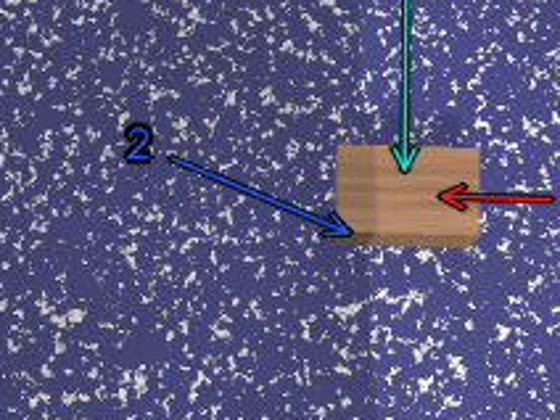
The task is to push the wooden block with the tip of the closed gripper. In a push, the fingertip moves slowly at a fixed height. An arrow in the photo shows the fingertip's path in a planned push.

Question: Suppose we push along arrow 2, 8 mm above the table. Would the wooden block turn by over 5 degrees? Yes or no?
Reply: Yes
